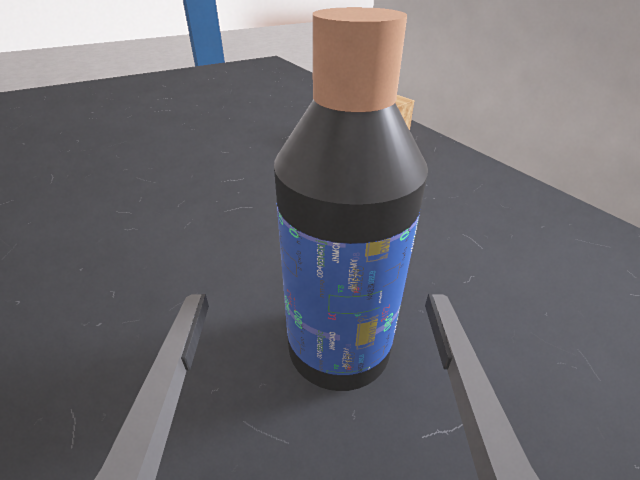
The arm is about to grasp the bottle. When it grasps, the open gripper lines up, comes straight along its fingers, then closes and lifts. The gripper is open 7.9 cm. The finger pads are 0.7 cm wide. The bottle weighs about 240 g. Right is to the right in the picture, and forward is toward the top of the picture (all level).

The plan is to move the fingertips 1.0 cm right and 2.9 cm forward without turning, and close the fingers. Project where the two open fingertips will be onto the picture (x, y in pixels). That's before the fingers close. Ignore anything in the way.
(247, 247) and (433, 247)

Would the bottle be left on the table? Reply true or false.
false

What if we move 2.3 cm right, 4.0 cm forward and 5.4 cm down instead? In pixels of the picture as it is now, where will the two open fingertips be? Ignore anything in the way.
(286, 312) and (433, 312)

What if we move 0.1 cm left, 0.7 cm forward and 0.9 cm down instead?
(212, 302) and (414, 302)

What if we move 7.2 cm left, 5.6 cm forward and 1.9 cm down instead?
(98, 241) and (253, 241)
